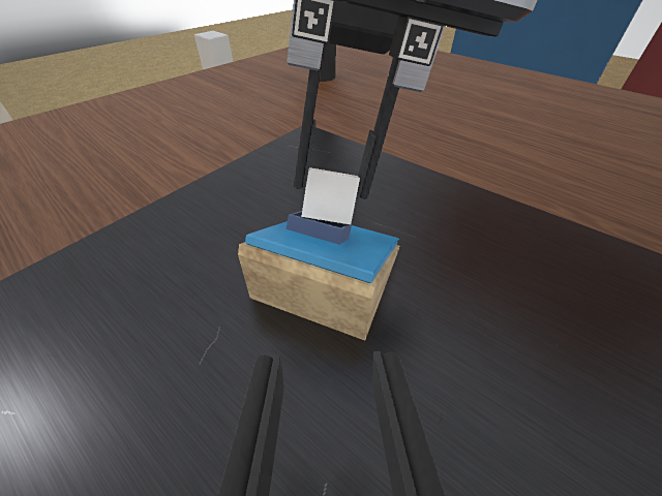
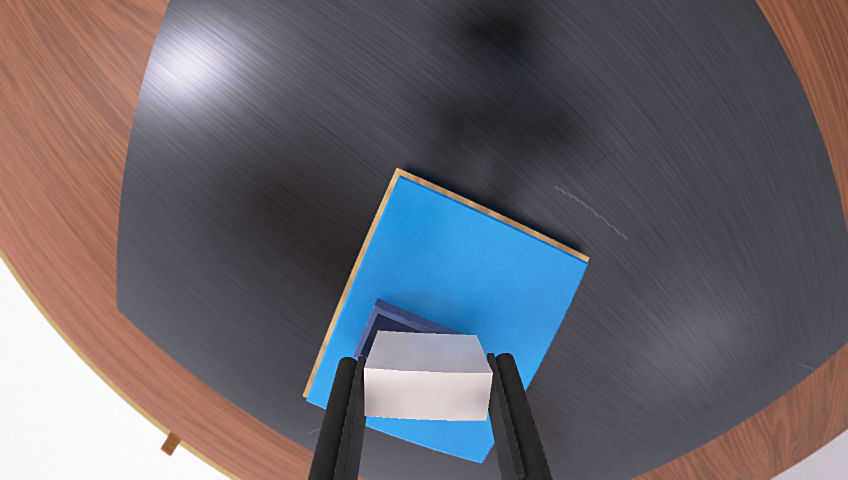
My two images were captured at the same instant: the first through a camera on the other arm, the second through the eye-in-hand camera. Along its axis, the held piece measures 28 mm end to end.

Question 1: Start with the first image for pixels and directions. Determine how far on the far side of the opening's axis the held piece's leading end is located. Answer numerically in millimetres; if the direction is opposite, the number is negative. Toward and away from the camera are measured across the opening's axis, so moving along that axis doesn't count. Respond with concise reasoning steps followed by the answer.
The first image: leading end at [326, 218], opening at [320, 219]
The second image: leading end at [426, 353], opening at [415, 353]
Let g be the gap along the axis, d the offset away from the first image's camera, and s the offset to the right in the first image
s ≈ 3.1 mm
In the first image it looks 1.3 mm out along the axis: 0.98 g + 0.22 d = 1.3
In the second image it looks -0.1 mm out along the axis: 0.37 g - 0.92 d + 0.1 s = -0.1
Solving: g = 1.1 mm, d = 0.9 mm
Final answer: 0.9
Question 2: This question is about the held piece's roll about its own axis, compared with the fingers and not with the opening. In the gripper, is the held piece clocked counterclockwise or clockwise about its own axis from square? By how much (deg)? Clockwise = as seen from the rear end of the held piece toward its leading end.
4 deg clockwise
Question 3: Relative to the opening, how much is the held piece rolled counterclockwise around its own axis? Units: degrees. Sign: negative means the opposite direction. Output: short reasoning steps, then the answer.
Across its leading end, its midline runs from [302, 214] to [349, 222]
Matched to the opening, that would run from [304, 212] to [348, 223]
So it's rolled about 21° counterclockwise
Final answer: 21
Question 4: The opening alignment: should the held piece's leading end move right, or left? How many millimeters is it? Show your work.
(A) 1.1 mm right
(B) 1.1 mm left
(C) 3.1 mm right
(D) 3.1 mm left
Leading end at [326, 218], opening at [320, 219]
Gap along the axis ≈ 1.1 mm
Pushed straight in, it lands at [325, 220]
Its miss has a component of 5.0 px right
Scale that way ≈ 1.59 px/mm
Offset = 5.0 / 1.59 = 3.1 mm
Final answer: D
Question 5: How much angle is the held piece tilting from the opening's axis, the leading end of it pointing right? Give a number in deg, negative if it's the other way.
1
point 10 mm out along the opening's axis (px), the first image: [323, 203]
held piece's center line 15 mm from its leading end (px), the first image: [330, 194]
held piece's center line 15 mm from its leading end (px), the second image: [426, 373]
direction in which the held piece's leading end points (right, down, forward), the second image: [0.00, -0.07, 1.00]
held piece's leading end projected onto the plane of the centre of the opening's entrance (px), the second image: [426, 352]
